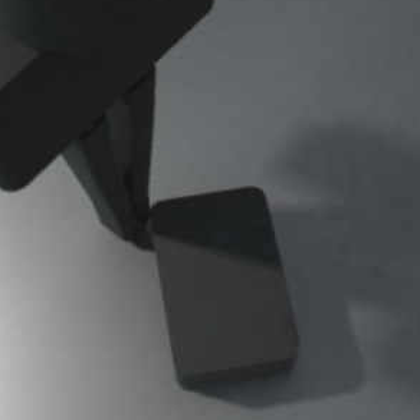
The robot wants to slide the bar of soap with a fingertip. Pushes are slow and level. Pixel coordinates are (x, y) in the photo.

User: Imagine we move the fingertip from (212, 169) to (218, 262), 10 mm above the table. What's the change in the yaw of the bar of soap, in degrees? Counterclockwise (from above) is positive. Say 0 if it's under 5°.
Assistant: 0

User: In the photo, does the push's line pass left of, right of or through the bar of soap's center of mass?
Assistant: Through it
